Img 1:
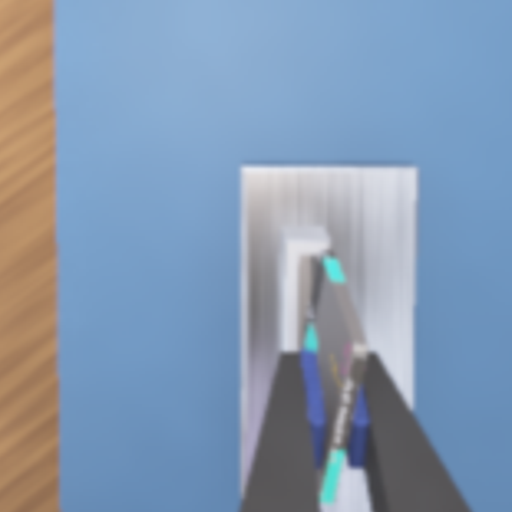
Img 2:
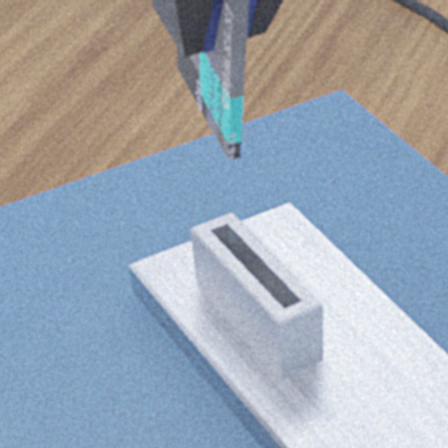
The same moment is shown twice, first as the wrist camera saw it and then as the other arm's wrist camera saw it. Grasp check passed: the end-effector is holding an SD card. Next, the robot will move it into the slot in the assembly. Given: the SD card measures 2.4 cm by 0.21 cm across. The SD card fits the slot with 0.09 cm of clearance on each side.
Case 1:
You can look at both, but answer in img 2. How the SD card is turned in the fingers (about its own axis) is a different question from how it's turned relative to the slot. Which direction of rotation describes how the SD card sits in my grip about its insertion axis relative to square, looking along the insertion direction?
Clockwise

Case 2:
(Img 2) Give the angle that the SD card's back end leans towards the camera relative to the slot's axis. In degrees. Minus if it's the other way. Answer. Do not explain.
7

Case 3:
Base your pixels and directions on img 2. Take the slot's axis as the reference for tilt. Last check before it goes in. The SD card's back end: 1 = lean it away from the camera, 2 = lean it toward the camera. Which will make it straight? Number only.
1

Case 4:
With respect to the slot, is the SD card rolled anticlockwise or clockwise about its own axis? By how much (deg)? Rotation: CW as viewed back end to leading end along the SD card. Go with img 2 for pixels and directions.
9 degrees clockwise

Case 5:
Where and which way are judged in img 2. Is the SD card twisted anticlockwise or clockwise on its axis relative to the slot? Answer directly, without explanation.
clockwise

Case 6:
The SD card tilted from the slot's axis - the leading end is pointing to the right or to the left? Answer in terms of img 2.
left

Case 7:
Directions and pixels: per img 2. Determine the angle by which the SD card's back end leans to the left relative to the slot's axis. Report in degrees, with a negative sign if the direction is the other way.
-5

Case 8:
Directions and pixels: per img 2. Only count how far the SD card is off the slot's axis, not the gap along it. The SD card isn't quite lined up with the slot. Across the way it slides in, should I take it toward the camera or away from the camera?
toward

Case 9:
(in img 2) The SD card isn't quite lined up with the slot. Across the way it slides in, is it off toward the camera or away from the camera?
away

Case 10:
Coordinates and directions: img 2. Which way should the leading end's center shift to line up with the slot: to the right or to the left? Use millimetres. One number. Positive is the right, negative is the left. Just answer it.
6.1

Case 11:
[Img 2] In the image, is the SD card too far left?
Yes
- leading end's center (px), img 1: [312, 315]
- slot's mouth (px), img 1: [307, 317]
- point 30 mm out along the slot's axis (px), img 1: [326, 375]
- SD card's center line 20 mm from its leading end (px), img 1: [330, 378]
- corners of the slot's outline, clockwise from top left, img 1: [298, 253], [317, 253], [316, 380], [297, 380]
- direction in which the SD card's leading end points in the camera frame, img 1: [-0.02, -0.22, 0.98]
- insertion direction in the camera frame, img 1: [0.00, -0.07, 1.00]
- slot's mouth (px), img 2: [254, 264]
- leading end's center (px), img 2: [207, 112]
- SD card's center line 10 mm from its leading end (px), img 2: [208, 62]
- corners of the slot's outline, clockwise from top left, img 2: [209, 230], [227, 222], [303, 301], [284, 309]
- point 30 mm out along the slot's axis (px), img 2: [246, 119]
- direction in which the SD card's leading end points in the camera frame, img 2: [-0.15, 0.59, 0.79]
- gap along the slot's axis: 27.0 mm
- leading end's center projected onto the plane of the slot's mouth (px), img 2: [218, 241]
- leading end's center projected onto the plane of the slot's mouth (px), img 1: [297, 272]

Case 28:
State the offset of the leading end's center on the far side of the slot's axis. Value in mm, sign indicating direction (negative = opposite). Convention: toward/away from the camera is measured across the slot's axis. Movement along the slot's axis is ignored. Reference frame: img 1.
-9.3

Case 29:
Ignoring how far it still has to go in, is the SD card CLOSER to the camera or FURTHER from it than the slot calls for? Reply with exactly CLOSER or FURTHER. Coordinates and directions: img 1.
CLOSER
